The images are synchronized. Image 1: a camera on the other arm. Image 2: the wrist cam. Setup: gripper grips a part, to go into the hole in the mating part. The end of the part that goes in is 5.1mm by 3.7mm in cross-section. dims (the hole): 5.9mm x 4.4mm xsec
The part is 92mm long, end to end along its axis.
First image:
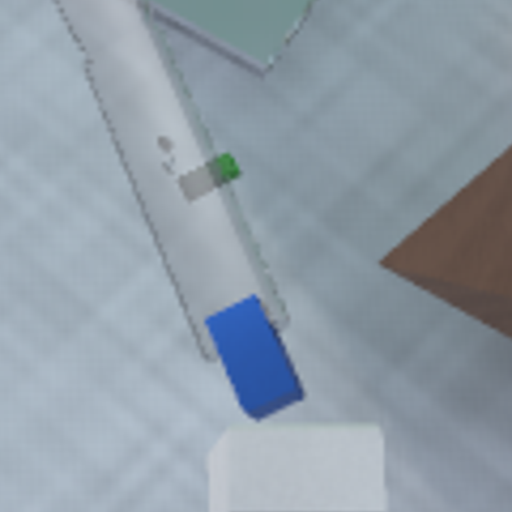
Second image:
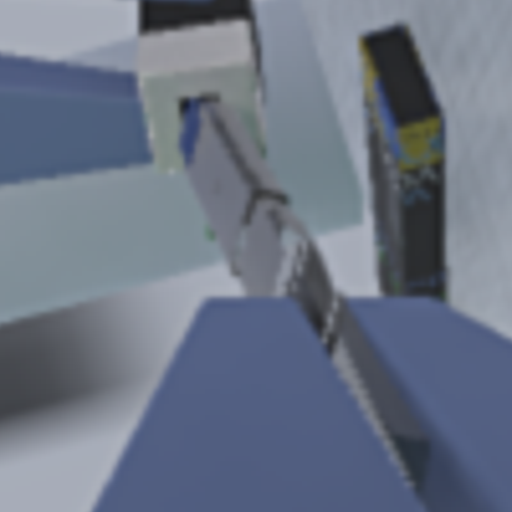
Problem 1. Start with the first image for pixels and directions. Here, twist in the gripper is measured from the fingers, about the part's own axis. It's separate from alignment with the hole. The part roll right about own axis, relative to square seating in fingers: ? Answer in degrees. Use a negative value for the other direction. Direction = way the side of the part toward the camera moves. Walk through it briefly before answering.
Across its tip, its midline runs from (249, 418) to (302, 393)
Square in the fingers, that would run from (248, 416) to (303, 394)
So it's rolled about 13° left
Final answer: -13
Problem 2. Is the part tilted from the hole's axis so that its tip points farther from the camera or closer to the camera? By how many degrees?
closer, 7 deg
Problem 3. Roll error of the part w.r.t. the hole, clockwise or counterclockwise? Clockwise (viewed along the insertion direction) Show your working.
Across its tip, its midline runs from (249, 418) to (302, 393)
Matched to the hole, that would run from (248, 414) to (302, 397)
So it's rolled about 25° clockwise
Final answer: clockwise
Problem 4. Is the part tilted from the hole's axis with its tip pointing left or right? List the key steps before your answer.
Tip at (275, 405)
30 mm back along its center line: (156, 127)
If it were straight, that would be at (265, 86)
The difference has a component of 111.8 px left
At about 10.85 px/mm, that's 111.8 / 10.85 = 10.3 mm
Its tail end leans asin(10.3 / 30) = 20° that way, so its tip points right
Final answer: right
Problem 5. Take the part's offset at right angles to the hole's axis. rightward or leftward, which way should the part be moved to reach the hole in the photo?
rightward
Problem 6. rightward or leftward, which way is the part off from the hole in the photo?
leftward
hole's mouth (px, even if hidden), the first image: (291, 437)
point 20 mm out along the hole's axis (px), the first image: (284, 221)
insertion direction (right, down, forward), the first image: [0.00, 0.98, -0.18]
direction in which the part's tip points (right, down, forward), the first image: [0.32, 0.89, -0.33]
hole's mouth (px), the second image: (202, 119)
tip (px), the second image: (200, 124)
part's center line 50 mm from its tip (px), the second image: (281, 276)
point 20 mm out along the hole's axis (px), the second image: (204, 234)
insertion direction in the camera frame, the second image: [0.10, -0.59, 0.80]
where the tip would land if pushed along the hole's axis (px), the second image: (200, 108)
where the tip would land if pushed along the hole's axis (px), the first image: (276, 437)
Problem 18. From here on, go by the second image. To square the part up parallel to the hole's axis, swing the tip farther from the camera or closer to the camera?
closer
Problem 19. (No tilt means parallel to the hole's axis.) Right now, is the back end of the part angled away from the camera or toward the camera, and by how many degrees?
Toward the camera, 20 degrees
